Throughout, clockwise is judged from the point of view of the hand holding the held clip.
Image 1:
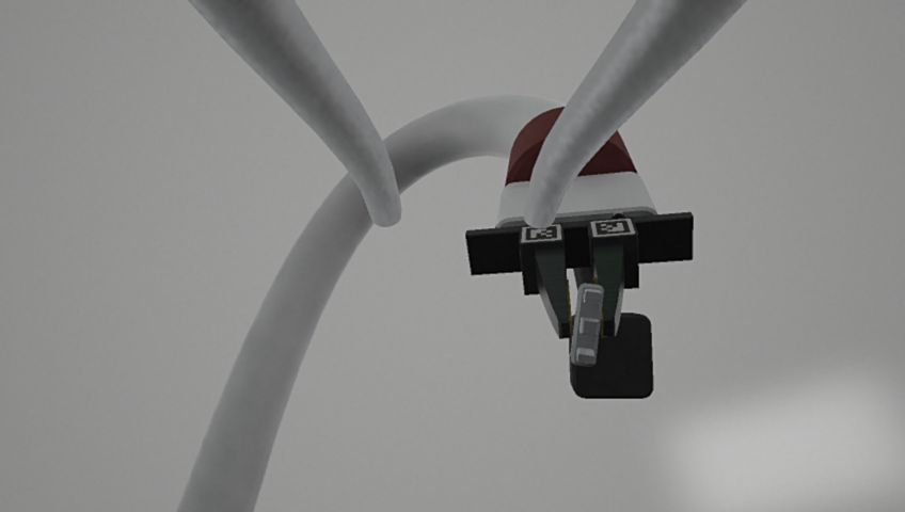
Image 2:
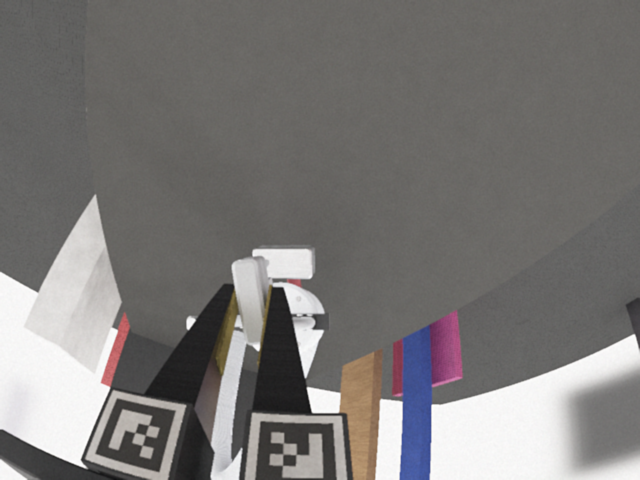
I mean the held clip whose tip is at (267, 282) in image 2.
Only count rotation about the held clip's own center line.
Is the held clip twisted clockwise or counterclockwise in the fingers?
counterclockwise
